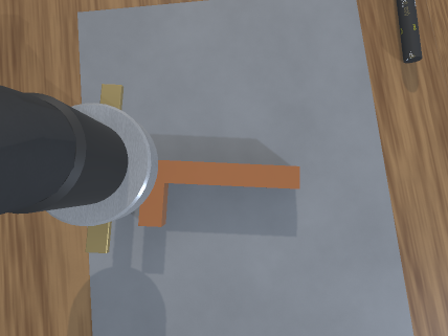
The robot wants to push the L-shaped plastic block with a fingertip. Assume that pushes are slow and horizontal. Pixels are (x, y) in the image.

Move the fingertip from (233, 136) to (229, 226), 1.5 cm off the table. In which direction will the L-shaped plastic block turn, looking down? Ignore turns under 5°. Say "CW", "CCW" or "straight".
CW
